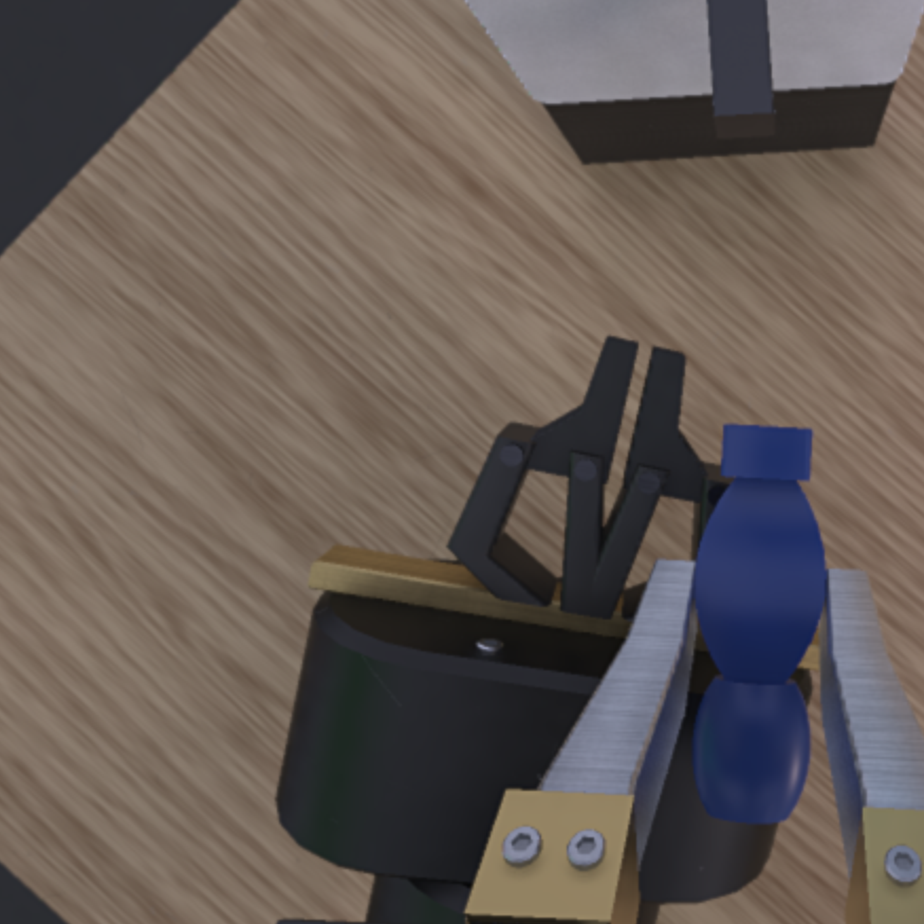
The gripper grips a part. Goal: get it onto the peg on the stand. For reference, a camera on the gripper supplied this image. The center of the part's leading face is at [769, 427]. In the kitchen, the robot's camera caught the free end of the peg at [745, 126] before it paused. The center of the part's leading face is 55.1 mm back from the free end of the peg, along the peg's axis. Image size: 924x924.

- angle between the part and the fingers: 56.8°
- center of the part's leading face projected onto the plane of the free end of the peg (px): [751, 145]

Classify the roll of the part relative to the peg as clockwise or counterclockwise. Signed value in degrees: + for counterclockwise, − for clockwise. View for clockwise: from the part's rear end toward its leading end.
2.1
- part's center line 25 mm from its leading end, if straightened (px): [778, 558]

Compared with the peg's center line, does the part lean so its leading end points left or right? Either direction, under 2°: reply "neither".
right

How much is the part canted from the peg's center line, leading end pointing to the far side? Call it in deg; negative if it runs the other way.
0.5
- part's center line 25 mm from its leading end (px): [762, 558]
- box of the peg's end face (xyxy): [713, 112, 774, 138]

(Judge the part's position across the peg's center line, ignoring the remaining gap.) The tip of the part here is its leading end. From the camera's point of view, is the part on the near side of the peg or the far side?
The far side.

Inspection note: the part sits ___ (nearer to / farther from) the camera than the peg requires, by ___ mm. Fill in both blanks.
Farther from, 10 mm
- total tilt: 7.0°
